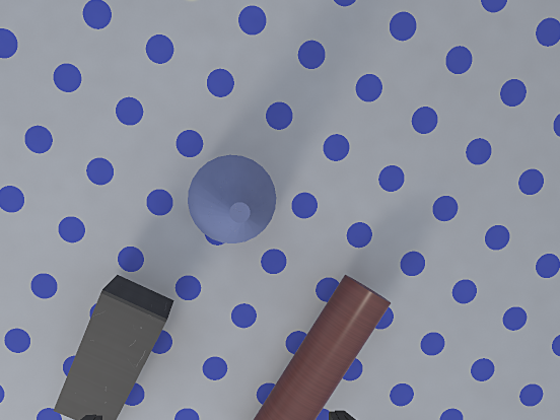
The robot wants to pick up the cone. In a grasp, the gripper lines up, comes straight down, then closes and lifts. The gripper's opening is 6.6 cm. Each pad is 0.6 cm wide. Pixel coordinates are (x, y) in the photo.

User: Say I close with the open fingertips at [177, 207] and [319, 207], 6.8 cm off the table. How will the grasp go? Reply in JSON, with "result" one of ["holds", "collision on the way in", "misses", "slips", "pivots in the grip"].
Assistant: {"result": "holds"}
